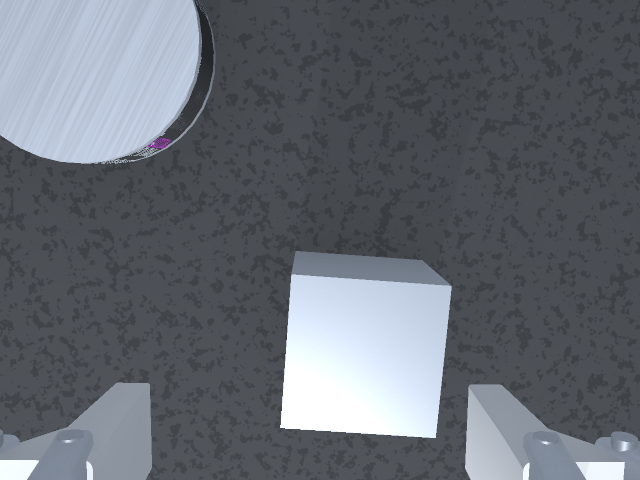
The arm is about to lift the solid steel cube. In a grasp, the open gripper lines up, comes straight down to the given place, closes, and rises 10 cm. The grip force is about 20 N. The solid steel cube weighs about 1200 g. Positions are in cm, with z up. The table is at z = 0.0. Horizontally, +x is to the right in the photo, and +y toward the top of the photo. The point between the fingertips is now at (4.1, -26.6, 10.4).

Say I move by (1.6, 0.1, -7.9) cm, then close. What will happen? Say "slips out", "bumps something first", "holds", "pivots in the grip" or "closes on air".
holds

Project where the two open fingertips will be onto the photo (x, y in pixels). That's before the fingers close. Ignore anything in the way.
(247, 331) and (454, 333)

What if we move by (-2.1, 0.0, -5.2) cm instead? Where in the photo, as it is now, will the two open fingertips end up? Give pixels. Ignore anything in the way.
(129, 358) and (364, 359)

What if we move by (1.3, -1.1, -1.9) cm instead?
(218, 431) and (495, 432)

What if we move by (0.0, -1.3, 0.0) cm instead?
(152, 474) and (465, 475)
